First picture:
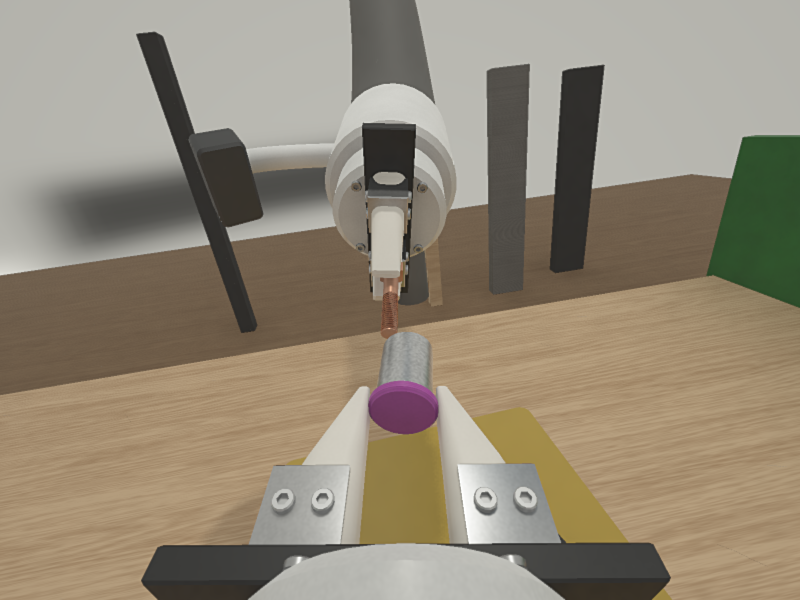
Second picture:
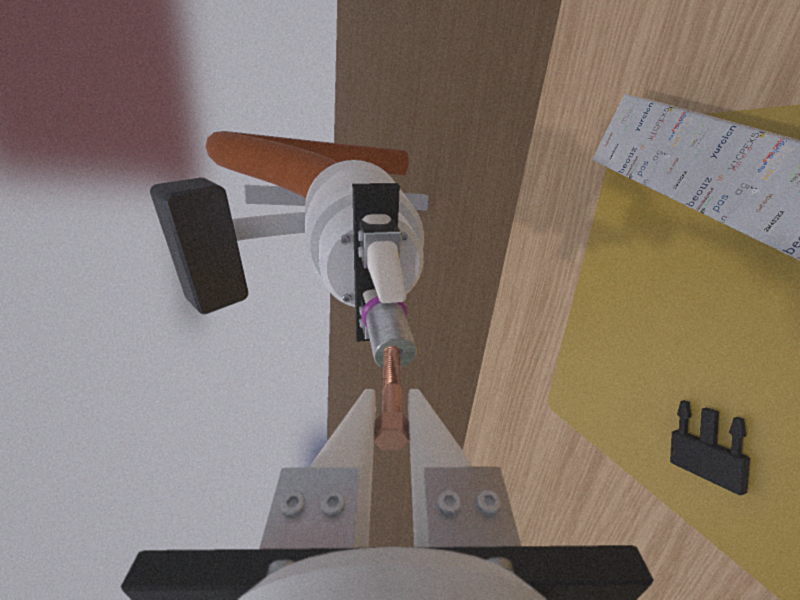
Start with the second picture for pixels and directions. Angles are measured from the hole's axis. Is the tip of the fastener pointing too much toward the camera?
No
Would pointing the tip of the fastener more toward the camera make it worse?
No
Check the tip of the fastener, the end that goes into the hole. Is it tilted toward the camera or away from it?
Away from it
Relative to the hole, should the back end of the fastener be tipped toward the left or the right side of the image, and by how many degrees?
Toward the right side, 10 degrees
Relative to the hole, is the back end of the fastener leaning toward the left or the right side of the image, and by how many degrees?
Toward the left side, 10 degrees
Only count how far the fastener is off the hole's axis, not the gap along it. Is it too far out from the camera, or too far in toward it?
Too far in toward the camera, 7.2 mm.
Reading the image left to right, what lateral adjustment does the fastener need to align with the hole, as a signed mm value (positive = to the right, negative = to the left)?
+1.0 mm
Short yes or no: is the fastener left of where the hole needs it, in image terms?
Yes
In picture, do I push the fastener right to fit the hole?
Yes
